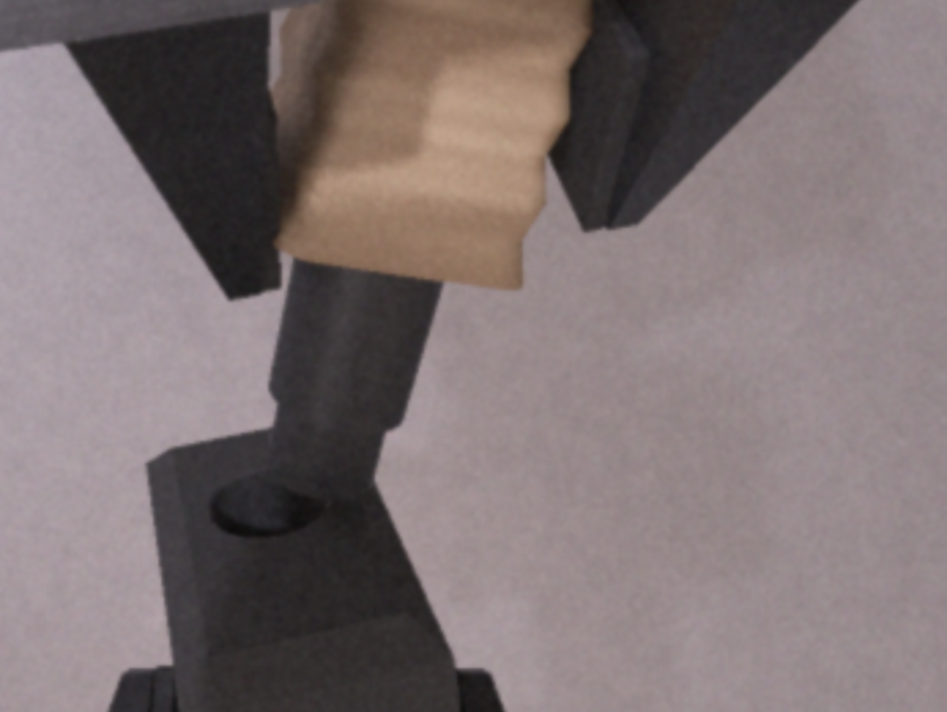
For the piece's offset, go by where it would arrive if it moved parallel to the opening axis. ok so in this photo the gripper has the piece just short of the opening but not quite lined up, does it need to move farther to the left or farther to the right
farther to the left
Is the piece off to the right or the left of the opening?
It's off to the right.
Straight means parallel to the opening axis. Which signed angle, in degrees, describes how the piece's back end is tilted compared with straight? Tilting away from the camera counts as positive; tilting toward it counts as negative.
+3°
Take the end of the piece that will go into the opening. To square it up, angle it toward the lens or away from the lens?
Away from the lens
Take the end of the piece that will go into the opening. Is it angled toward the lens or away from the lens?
Toward the lens
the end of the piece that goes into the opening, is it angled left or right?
left
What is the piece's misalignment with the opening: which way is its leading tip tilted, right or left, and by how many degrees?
Left, 19 degrees
